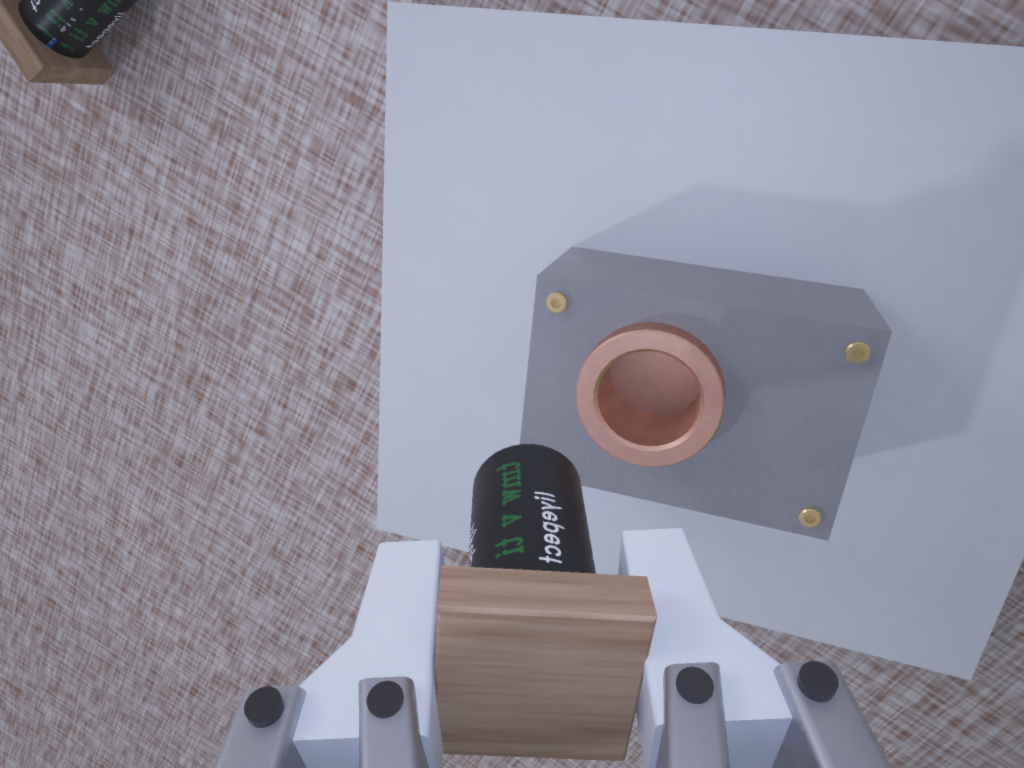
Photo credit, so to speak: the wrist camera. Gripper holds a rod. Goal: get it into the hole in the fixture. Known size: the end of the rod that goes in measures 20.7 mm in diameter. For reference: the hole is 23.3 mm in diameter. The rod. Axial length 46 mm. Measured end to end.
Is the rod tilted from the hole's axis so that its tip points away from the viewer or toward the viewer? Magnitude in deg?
0 deg
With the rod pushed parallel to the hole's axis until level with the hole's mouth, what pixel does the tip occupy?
[568, 415]
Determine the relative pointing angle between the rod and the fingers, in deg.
13 deg
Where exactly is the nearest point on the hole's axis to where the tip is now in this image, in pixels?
[624, 476]
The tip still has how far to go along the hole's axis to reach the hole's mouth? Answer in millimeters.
37.1 mm
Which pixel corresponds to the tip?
[527, 490]
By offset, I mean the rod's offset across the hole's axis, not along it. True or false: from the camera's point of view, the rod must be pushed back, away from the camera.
False
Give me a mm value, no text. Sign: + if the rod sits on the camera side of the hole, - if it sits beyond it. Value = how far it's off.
-11.3
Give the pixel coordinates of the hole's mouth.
[647, 401]
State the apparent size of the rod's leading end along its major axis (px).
108 px
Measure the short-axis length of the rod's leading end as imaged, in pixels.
89 px
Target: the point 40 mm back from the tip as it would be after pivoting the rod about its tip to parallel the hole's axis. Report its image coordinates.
[452, 624]
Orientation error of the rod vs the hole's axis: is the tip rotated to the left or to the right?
left
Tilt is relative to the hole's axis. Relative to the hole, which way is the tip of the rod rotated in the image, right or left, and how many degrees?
Left, 18 degrees
